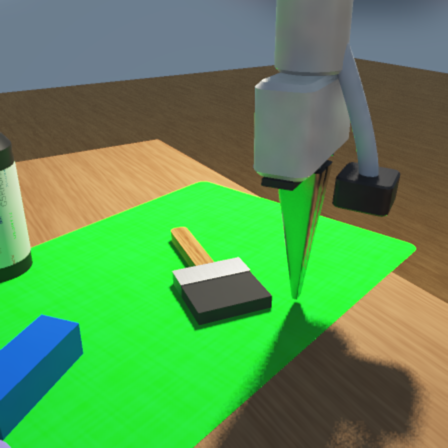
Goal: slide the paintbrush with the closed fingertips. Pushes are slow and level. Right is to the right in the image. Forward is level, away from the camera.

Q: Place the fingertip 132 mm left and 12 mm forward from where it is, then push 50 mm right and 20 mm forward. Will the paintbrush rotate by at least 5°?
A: No.
